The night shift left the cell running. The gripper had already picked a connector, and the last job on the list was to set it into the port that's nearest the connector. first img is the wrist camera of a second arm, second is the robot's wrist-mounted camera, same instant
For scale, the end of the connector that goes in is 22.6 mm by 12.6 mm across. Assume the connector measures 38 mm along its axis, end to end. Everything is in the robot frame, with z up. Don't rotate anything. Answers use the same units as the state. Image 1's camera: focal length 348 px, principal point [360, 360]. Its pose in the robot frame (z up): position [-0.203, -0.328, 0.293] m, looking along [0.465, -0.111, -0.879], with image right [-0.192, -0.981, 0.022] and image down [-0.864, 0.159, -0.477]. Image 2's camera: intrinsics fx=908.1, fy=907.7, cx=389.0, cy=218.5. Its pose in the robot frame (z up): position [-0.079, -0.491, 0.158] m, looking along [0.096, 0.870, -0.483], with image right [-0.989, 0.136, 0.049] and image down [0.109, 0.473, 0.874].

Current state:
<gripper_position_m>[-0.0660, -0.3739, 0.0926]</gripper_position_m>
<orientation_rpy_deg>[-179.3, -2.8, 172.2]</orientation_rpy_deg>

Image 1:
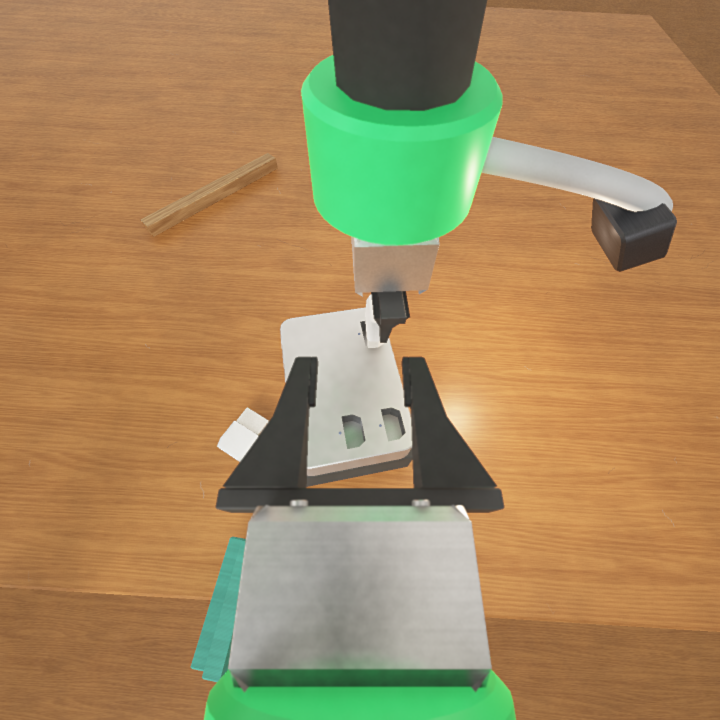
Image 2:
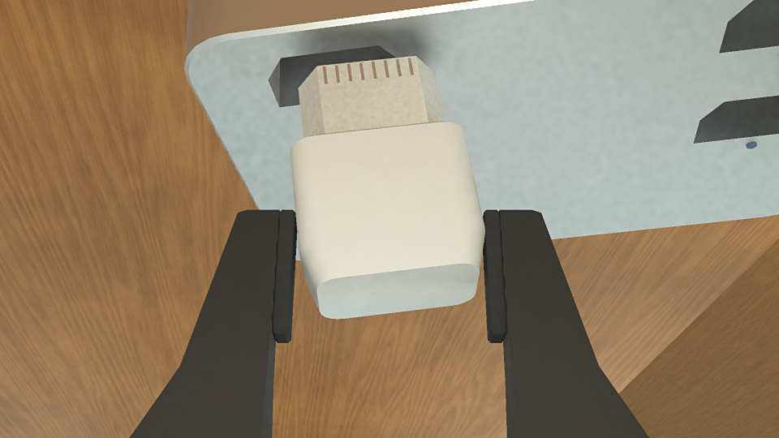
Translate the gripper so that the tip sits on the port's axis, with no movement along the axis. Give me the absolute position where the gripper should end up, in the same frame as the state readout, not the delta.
[-0.0607, -0.3719, 0.0926]
